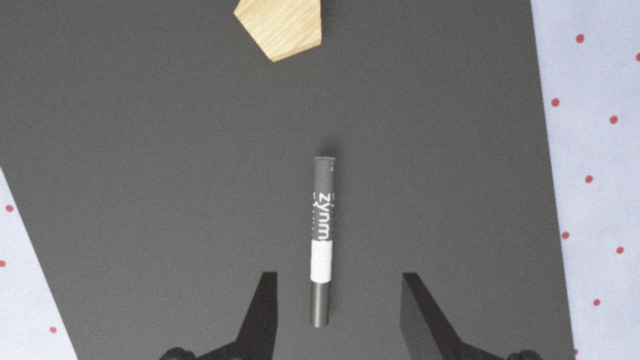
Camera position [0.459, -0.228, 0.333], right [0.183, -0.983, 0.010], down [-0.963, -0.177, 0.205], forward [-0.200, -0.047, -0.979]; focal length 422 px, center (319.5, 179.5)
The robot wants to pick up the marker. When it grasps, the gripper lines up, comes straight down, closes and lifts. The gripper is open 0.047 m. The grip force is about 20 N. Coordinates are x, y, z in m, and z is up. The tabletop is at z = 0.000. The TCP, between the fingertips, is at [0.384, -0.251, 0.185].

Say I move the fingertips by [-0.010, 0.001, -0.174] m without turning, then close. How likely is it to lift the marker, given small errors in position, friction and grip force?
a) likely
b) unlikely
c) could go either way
c
